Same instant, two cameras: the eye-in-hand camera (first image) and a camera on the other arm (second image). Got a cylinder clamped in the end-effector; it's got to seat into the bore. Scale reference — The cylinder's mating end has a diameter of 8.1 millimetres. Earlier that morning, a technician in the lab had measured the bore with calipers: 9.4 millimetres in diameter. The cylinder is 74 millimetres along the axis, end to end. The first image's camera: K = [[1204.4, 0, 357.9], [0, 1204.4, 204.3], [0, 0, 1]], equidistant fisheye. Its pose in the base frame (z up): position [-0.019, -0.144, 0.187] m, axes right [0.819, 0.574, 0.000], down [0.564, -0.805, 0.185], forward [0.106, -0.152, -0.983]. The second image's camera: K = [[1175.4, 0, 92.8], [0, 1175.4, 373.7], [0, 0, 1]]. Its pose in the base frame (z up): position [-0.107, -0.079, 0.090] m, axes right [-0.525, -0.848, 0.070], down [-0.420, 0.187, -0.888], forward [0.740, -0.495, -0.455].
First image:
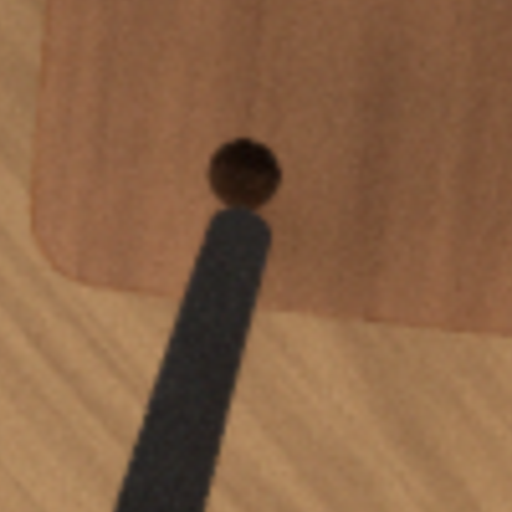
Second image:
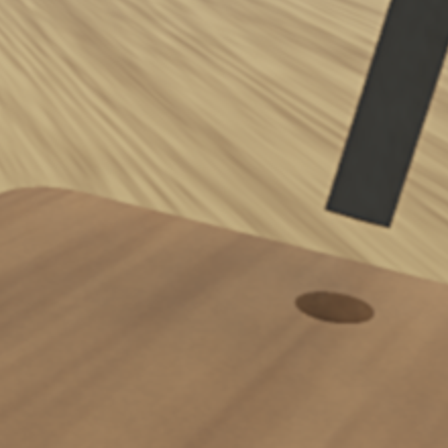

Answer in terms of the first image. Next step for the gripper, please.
Swing the cylinder's tail end 4° right and 21° toward the top of the picture, pivoting on its tip. Move the cylinder 5.9 mm toward the top of the picture. Then guide it straight in.
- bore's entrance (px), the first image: (244, 174)
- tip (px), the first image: (239, 234)
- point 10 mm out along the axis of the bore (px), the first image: (236, 188)
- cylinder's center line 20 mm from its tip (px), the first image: (209, 335)
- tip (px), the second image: (356, 219)
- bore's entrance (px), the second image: (334, 307)
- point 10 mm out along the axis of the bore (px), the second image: (348, 226)
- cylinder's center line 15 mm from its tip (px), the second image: (396, 94)
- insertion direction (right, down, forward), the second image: [-0.07, 0.89, 0.45]
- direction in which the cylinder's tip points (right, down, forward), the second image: [-0.28, 0.95, 0.15]
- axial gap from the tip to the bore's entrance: 9.1 mm
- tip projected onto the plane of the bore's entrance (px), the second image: (343, 290)
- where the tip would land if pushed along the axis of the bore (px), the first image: (246, 220)
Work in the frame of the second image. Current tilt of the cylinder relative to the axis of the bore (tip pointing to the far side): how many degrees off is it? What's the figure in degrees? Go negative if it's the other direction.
-20
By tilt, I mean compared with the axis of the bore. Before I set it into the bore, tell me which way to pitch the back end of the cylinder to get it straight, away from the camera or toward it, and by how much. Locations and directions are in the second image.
Toward the camera by 20°
